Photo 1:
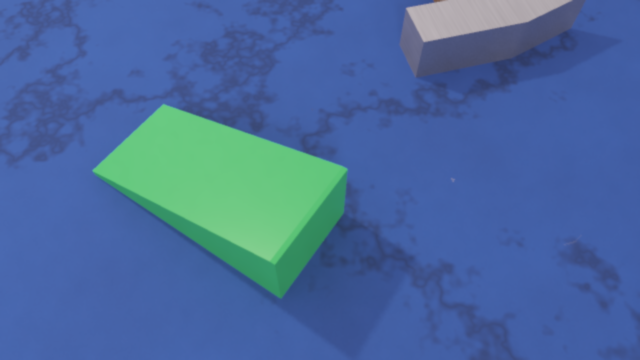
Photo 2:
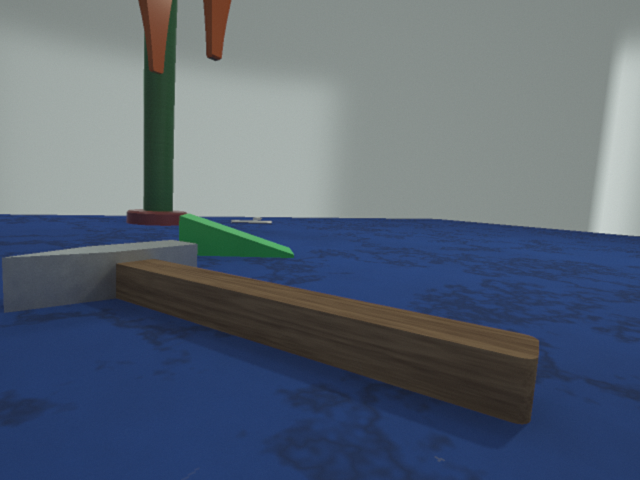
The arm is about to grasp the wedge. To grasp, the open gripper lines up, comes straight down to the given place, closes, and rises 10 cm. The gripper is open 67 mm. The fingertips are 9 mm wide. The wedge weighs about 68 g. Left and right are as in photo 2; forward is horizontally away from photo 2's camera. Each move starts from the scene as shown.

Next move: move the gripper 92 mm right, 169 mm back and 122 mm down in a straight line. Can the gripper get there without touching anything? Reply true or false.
true

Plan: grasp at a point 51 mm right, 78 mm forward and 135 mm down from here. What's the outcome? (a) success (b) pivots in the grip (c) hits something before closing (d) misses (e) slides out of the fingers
d

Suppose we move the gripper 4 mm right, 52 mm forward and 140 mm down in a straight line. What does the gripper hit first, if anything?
The wedge
